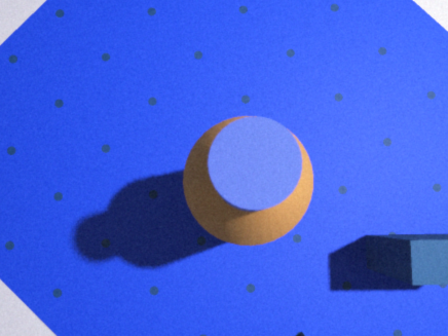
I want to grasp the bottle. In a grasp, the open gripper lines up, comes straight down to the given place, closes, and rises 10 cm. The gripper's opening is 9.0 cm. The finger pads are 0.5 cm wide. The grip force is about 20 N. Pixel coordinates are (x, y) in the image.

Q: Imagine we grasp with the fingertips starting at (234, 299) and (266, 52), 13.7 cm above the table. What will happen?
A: It's held firmly, and lifts cleanly.
